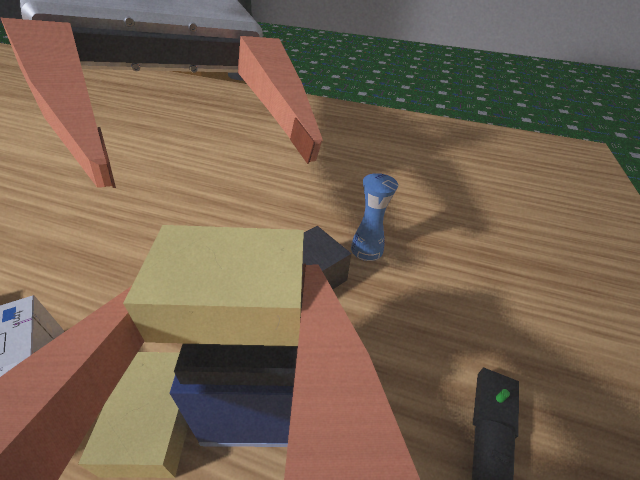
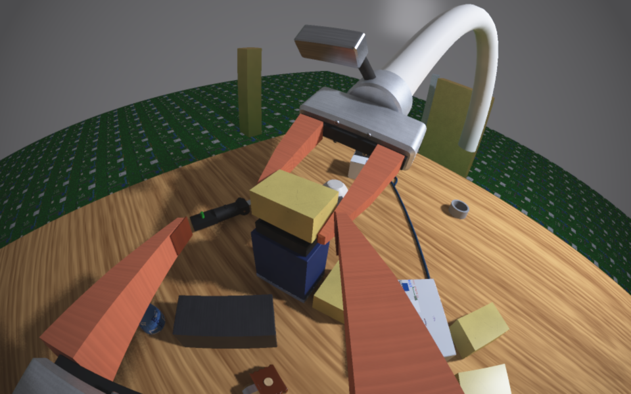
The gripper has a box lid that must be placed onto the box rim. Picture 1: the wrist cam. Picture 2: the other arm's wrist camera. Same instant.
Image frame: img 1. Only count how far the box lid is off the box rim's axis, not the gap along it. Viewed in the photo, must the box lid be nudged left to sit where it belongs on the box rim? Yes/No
No
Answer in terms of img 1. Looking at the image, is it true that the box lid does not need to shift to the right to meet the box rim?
No
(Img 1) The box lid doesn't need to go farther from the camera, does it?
No, it doesn't.
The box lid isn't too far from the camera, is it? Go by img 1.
Yes, it is.
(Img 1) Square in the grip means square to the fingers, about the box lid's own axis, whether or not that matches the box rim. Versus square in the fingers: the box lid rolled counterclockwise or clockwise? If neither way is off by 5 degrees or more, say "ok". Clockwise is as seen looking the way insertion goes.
ok
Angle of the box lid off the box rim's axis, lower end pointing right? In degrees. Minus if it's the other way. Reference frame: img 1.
0
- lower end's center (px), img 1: [232, 302]
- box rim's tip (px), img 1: [248, 333]
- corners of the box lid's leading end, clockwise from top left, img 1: [176, 265], [302, 269], [299, 346], [145, 342]
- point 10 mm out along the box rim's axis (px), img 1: [245, 320]
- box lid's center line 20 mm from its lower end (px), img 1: [225, 268]
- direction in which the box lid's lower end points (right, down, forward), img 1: [-0.05, 0.72, 0.69]
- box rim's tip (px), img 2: [291, 222]
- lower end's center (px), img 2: [293, 215]
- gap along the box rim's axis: 15 mm
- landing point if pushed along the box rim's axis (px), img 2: [293, 228]
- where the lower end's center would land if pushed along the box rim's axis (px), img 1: [236, 323]
